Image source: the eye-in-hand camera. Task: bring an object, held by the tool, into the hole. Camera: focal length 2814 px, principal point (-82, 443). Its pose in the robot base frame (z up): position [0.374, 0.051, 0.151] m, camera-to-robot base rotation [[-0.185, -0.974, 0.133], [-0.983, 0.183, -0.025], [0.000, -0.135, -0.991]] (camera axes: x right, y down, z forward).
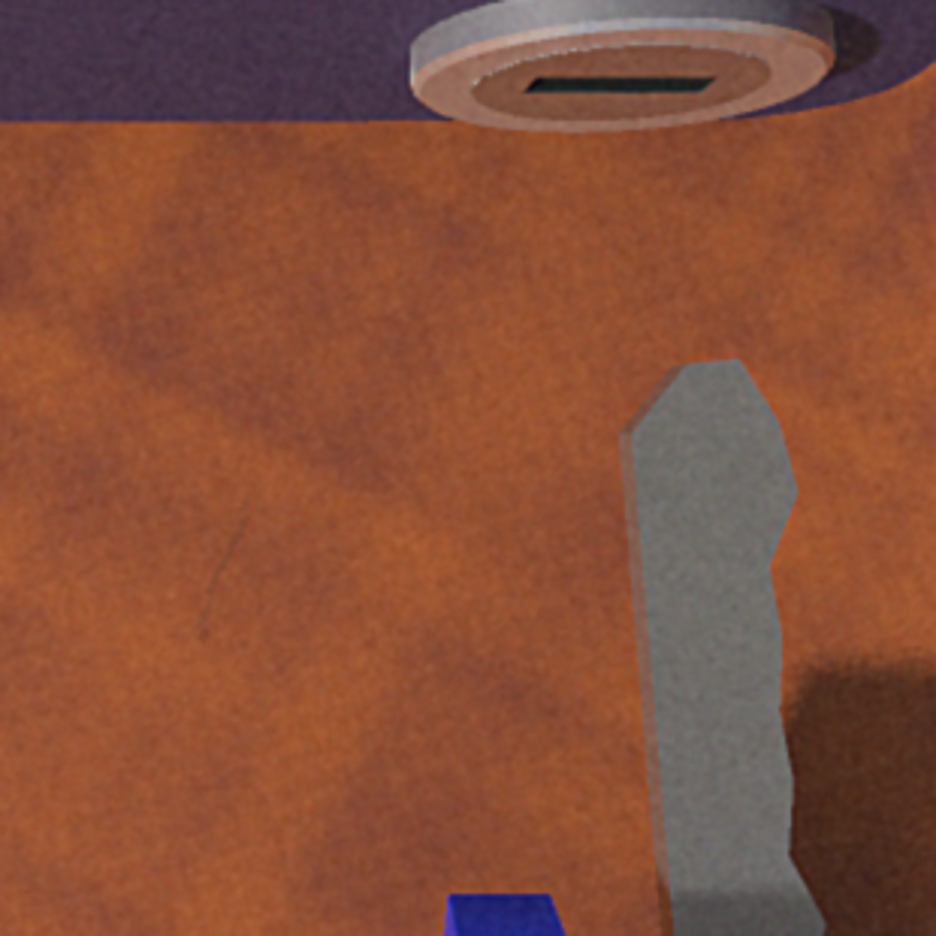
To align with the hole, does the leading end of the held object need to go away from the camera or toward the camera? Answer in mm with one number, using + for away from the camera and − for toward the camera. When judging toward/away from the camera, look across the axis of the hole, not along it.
2.2
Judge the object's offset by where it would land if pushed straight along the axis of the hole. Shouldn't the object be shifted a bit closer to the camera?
No
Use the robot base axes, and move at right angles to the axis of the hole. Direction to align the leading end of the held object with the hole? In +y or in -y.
+y
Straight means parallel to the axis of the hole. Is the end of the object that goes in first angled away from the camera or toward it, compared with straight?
toward
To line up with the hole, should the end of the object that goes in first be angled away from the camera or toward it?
away
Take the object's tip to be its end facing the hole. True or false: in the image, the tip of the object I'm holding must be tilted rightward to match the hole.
True
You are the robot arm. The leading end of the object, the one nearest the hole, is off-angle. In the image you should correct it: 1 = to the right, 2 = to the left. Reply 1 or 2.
1
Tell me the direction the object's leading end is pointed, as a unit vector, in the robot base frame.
[0.99, -0.10, 0.14]
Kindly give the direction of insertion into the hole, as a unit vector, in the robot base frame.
[0.98, -0.18, 0.00]
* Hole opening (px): (619, 84)
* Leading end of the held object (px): (705, 362)
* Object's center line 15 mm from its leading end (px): (733, 682)
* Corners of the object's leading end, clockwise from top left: (673, 365), (686, 363), (739, 359), (724, 360)
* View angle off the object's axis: 90°
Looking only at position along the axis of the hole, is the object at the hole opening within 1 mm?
No
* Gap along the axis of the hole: 14.1 mm
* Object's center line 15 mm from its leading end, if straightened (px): (718, 684)
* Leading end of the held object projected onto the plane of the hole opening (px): (693, 67)
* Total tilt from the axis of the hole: 9°
